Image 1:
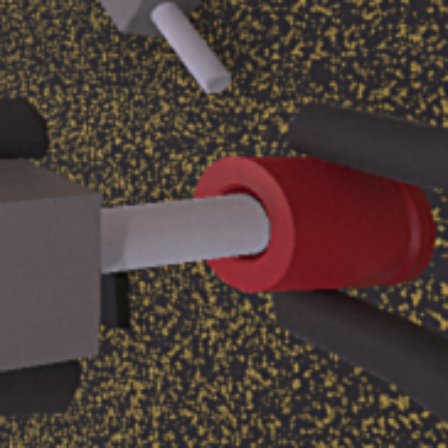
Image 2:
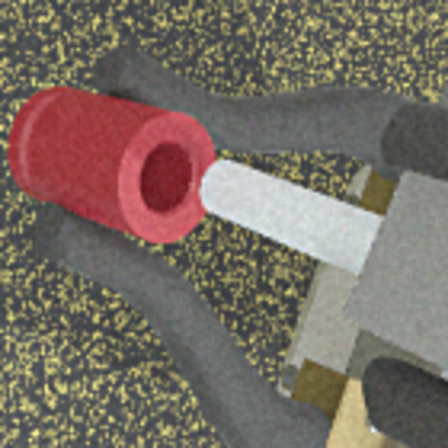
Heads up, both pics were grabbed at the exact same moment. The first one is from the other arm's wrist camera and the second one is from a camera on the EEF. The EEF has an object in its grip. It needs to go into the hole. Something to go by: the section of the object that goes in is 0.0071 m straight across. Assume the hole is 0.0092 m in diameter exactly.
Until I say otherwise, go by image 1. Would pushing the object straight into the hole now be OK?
No. Tilt the object's back end 4° up in the image, pivoting on its tip. Shift the object 5 mm away from the camera. Then guide it straight in.
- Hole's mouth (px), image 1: (239, 223)
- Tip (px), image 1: (250, 222)
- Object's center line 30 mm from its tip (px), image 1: (38, 248)
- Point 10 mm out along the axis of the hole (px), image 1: (174, 224)
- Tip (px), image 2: (217, 184)
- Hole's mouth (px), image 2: (168, 178)
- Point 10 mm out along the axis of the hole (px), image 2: (230, 196)
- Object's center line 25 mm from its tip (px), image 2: (393, 255)
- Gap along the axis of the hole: 3 mm
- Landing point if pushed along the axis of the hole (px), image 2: (198, 179)
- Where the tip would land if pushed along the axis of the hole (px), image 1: (271, 222)
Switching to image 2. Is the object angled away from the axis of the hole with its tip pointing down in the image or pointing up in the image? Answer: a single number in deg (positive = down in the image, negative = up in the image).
-4
